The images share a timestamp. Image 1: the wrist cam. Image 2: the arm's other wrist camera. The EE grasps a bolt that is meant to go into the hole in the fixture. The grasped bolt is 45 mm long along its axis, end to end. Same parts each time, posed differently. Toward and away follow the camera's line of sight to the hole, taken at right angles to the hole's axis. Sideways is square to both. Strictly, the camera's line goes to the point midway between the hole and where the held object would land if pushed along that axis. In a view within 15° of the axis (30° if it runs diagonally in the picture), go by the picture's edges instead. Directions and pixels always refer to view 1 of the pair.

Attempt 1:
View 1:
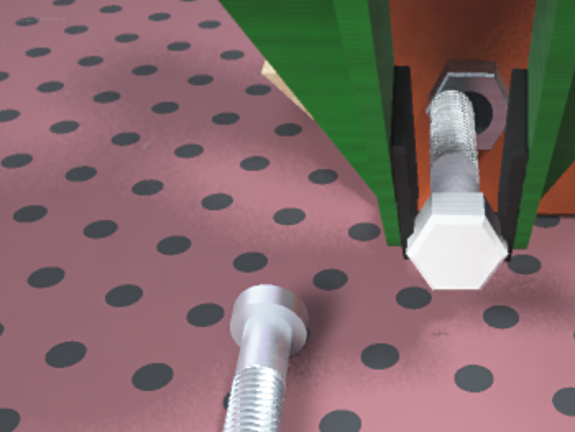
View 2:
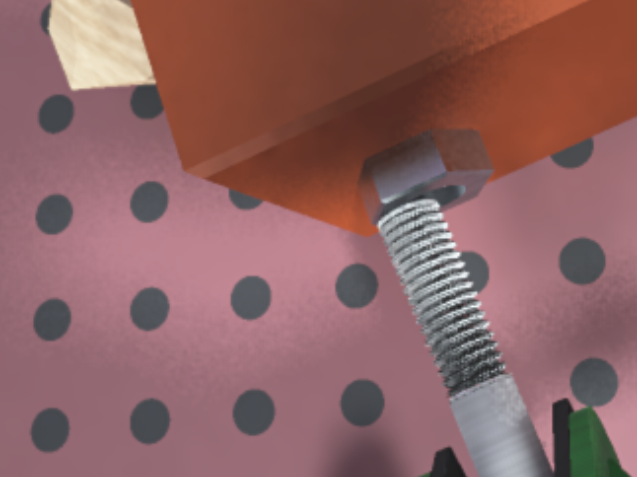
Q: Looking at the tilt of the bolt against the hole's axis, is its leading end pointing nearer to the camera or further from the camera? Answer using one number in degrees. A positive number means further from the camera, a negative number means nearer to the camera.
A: 0
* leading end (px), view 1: (451, 111)

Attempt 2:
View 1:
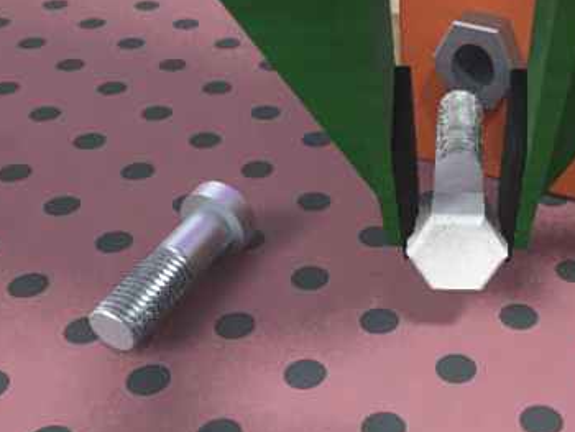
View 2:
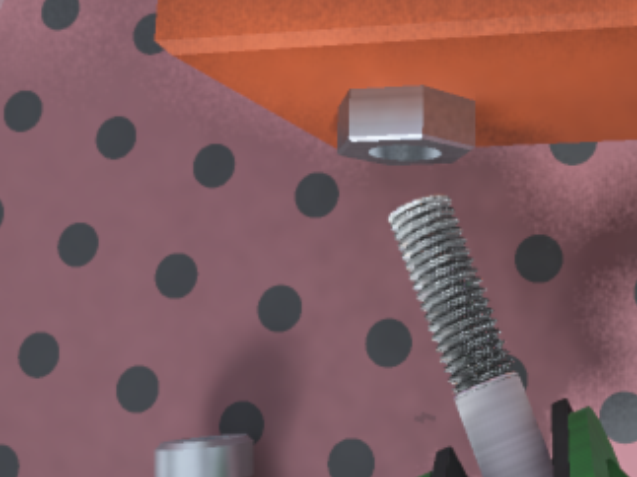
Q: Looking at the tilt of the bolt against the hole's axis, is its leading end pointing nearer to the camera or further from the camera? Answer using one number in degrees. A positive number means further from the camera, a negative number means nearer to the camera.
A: 15
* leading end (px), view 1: (460, 111)

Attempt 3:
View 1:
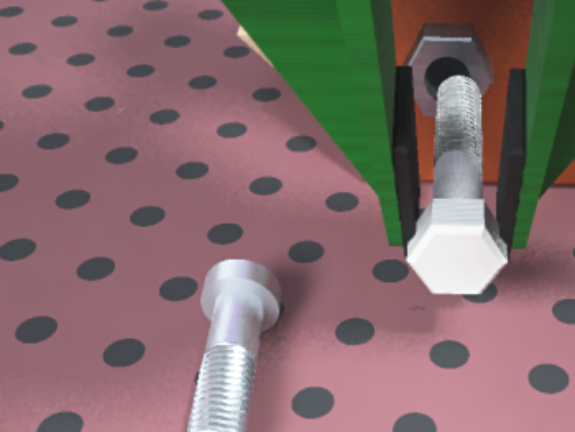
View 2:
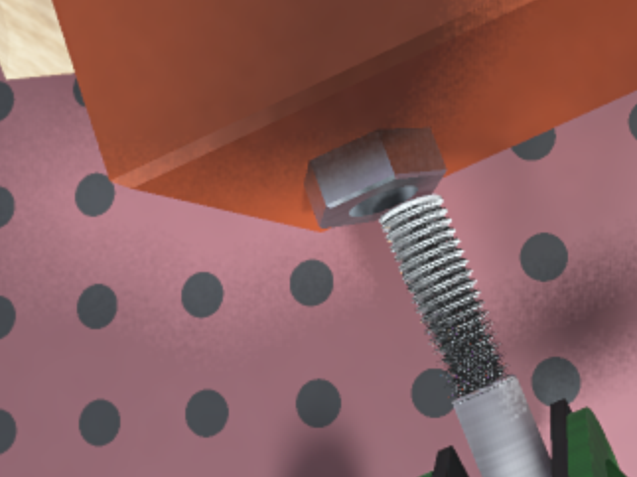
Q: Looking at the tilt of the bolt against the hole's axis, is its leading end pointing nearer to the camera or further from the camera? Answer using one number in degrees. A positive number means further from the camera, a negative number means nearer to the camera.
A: -2
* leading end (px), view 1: (458, 96)

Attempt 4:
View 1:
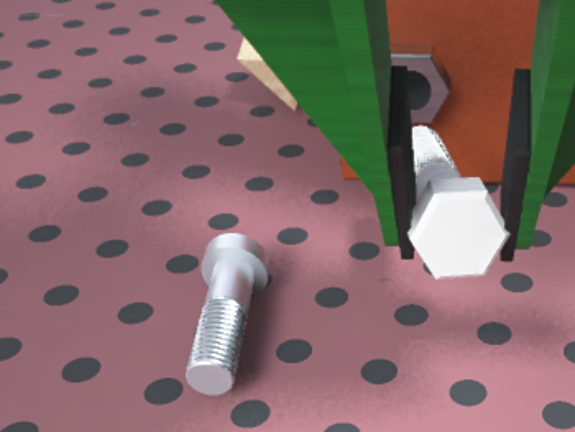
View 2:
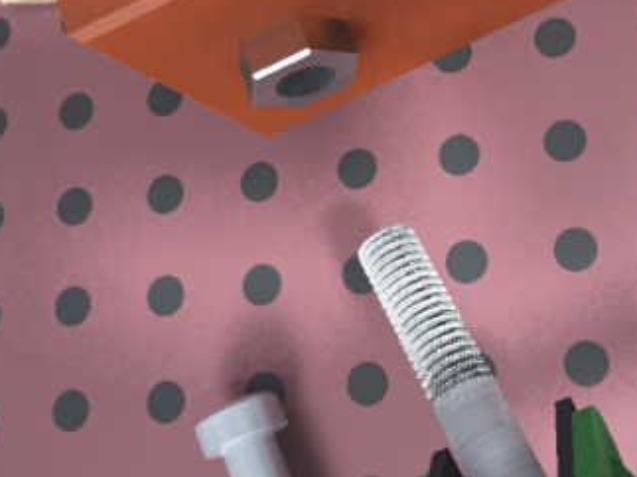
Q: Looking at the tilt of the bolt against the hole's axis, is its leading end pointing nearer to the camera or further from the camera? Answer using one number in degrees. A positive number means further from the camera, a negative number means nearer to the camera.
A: 13
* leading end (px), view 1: (420, 147)
